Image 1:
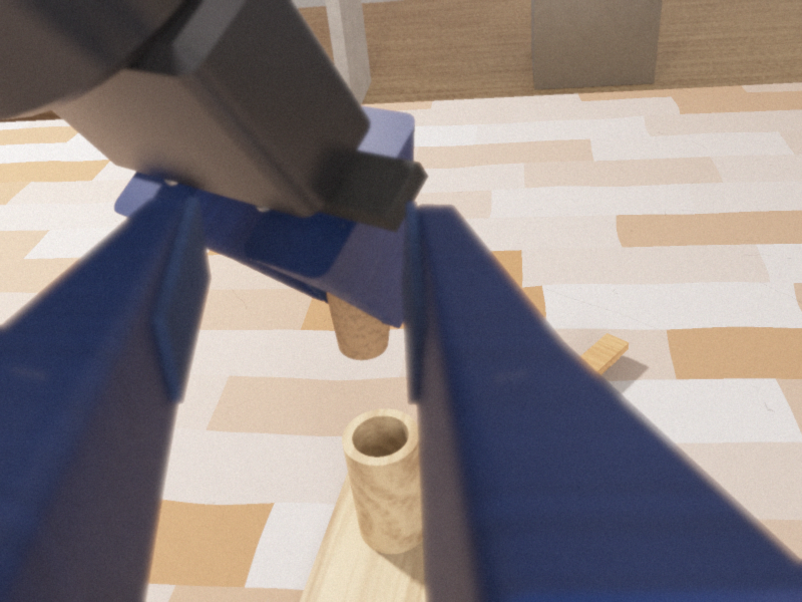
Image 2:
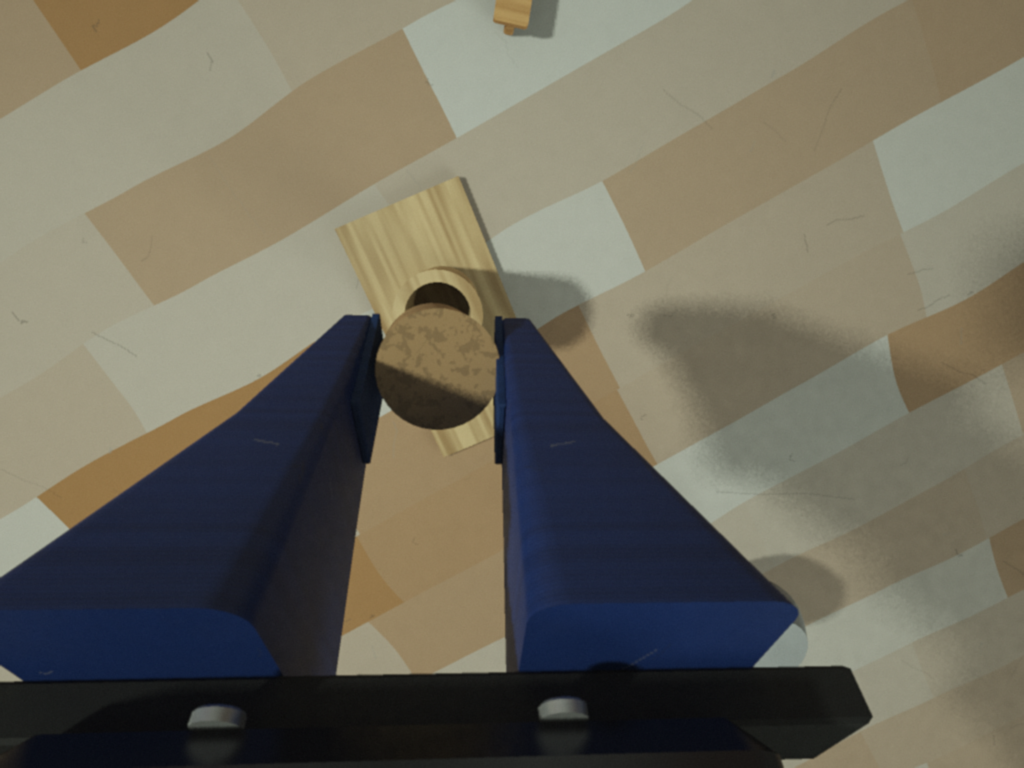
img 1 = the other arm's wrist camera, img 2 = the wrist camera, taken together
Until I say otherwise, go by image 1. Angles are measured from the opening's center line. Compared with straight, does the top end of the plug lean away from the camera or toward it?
toward
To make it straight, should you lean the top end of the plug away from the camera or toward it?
away
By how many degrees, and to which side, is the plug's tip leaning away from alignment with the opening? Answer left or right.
4 degrees, left
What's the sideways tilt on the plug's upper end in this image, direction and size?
Right, 4°
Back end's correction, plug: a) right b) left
b
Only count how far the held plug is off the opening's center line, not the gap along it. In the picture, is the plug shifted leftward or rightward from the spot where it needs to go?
It's shifted leftward.
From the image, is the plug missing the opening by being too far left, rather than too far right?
Yes
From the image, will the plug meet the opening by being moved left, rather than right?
No
